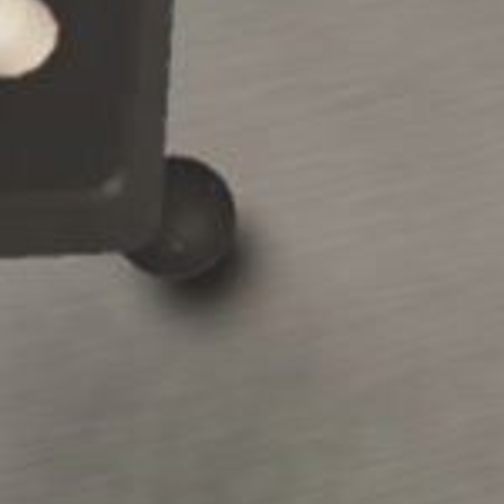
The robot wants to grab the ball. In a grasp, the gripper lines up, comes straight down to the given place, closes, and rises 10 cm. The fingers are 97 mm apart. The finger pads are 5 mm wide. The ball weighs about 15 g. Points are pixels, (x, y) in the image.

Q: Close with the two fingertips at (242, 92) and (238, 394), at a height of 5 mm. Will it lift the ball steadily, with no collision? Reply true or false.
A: false
